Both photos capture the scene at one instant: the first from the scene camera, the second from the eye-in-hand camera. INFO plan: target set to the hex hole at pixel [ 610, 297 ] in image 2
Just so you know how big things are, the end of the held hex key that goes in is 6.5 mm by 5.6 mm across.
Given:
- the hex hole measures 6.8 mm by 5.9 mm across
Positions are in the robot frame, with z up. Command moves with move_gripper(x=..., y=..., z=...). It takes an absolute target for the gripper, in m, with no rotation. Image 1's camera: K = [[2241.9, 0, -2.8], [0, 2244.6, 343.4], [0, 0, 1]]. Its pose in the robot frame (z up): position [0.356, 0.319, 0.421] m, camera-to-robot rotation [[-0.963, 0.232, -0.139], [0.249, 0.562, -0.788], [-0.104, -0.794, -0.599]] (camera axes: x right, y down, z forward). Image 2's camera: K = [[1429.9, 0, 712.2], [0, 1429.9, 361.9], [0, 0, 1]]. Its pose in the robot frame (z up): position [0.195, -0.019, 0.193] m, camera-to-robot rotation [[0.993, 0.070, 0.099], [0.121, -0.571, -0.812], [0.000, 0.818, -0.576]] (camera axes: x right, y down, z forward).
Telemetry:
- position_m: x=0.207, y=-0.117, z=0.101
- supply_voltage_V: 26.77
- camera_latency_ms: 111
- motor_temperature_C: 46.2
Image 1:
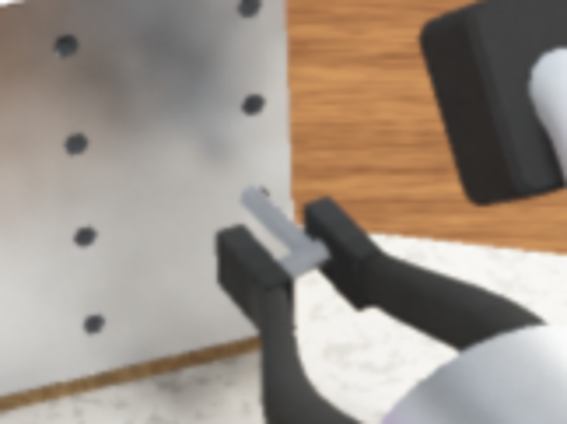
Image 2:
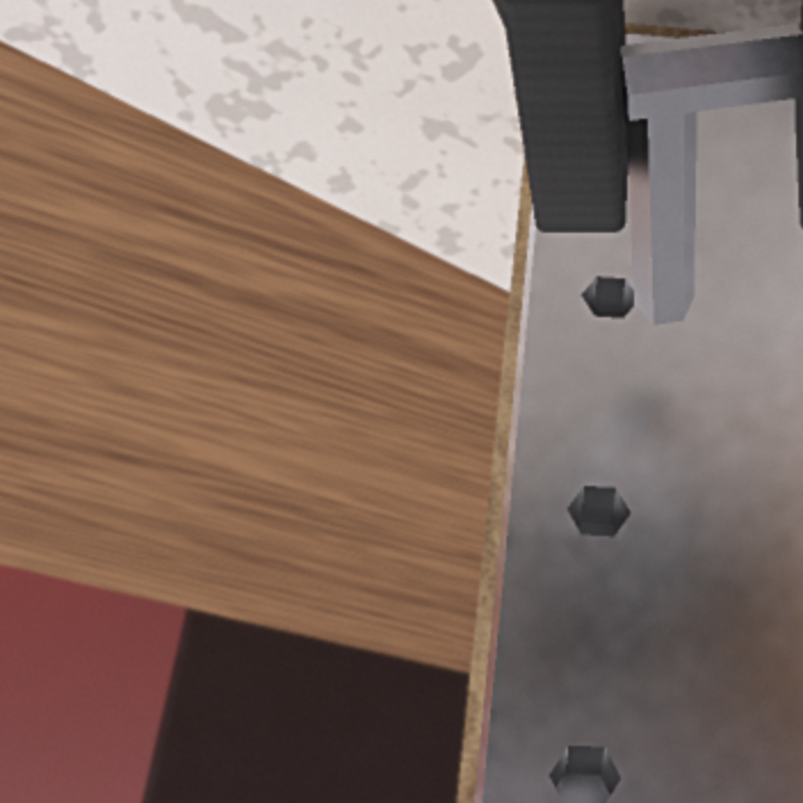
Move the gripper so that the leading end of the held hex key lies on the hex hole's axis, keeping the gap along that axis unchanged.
move_gripper(x=0.202, y=-0.117, z=0.092)
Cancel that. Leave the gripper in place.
move_gripper(x=0.207, y=-0.117, z=0.101)
